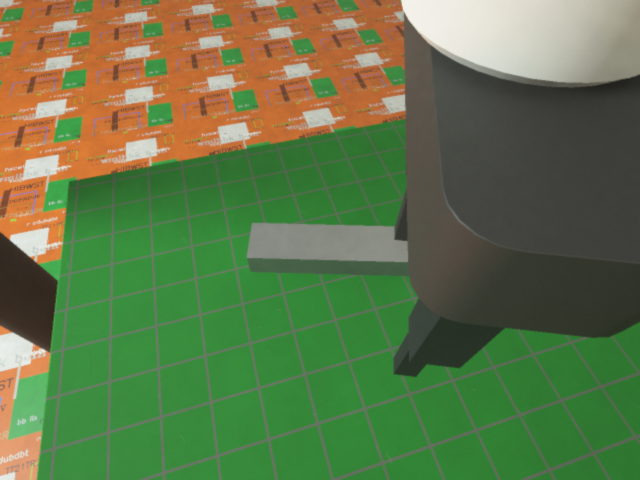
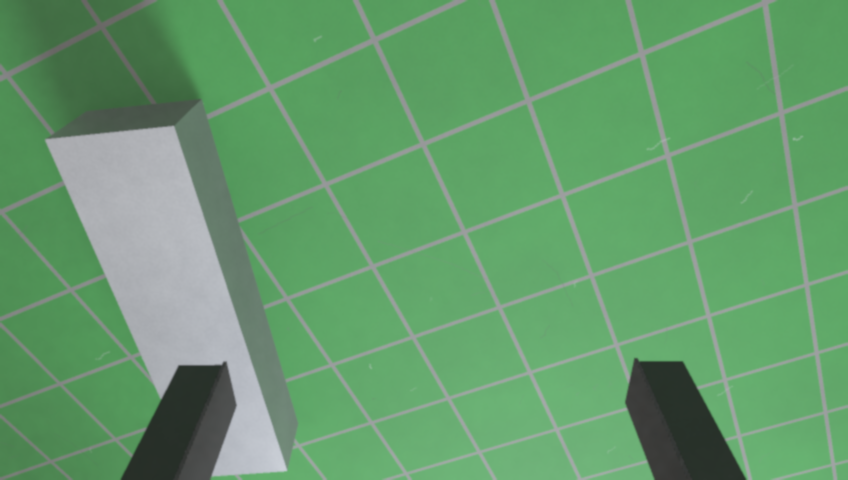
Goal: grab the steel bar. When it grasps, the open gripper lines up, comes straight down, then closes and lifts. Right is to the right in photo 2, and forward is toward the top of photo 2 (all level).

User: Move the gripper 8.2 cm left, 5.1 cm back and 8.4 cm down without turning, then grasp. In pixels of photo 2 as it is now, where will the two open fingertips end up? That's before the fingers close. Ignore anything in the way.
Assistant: (90, 322) and (307, 320)

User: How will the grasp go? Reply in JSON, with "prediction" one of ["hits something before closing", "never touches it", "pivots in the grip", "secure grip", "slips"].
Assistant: {"prediction": "secure grip"}

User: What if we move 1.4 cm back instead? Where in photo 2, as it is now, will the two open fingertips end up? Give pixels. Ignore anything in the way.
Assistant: (243, 435) and (617, 432)

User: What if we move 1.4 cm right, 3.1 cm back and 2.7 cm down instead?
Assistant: (334, 400) and (634, 397)
